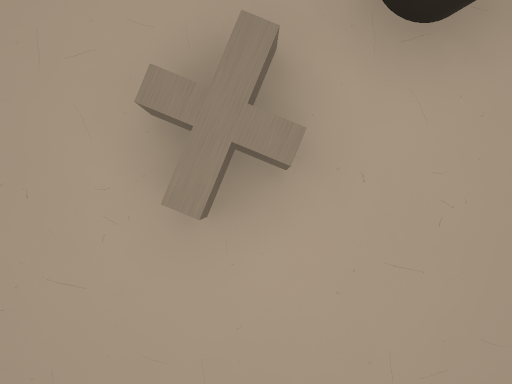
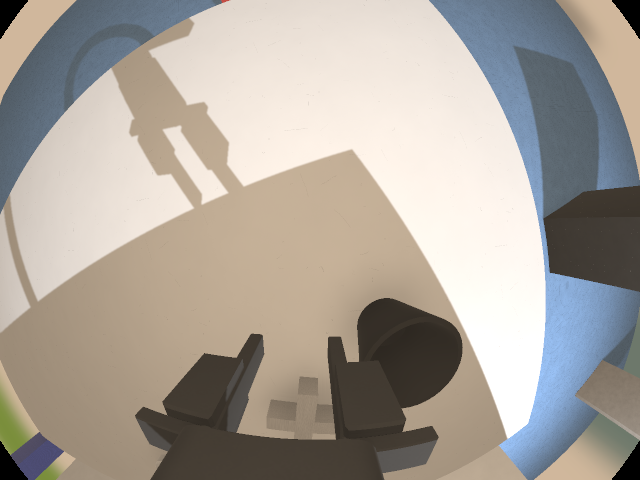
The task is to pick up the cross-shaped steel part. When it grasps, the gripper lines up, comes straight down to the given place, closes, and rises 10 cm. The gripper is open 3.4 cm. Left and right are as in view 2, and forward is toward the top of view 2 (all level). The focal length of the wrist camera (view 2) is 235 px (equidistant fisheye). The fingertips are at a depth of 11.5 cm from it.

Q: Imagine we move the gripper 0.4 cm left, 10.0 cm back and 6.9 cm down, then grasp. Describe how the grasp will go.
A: It's held firmly, and lifts cleanly.

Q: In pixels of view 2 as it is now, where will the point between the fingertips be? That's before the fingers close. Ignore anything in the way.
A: [300, 399]
